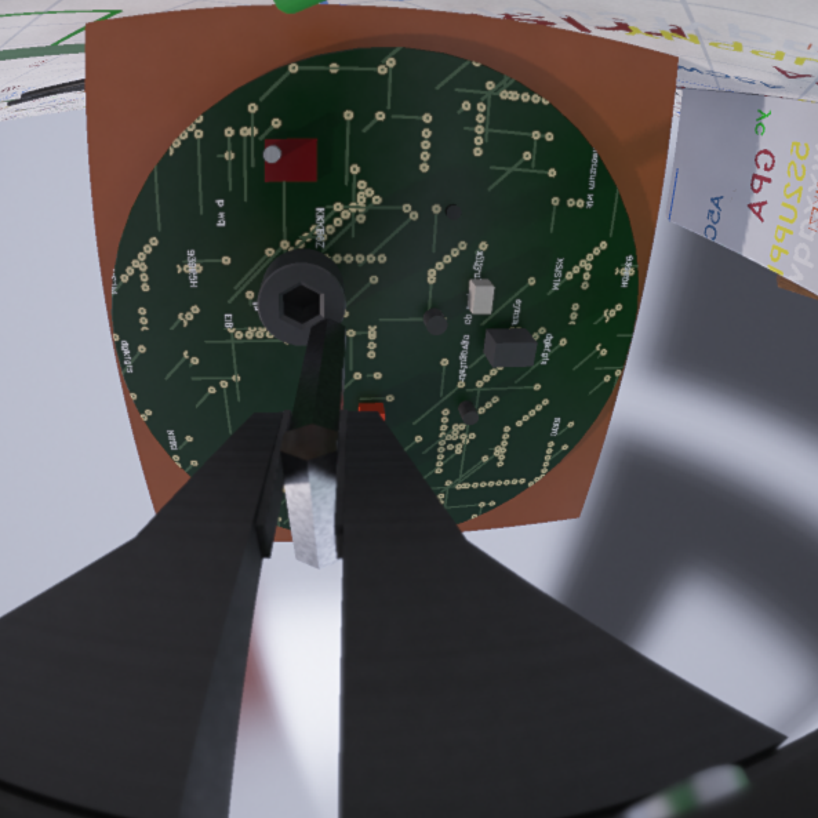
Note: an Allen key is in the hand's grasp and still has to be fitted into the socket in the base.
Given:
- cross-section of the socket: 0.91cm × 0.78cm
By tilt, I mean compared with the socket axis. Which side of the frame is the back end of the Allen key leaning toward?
Left
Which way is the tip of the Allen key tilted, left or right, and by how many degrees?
Right, 4 degrees
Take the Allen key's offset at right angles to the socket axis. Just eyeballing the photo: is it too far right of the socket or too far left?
It's too far right.
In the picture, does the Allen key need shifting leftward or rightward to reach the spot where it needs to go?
It needs shifting leftward.
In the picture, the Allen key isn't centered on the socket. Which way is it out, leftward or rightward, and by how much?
Rightward, 5.9 mm
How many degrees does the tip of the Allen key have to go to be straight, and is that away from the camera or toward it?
2°, toward the camera
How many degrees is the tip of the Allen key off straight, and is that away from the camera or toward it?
2°, away from the camera
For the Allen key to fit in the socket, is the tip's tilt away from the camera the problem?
Yes
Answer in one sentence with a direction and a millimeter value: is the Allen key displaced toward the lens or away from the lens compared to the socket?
It is displaced 5.5 mm away from the lens.
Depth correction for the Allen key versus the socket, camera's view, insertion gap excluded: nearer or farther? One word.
nearer
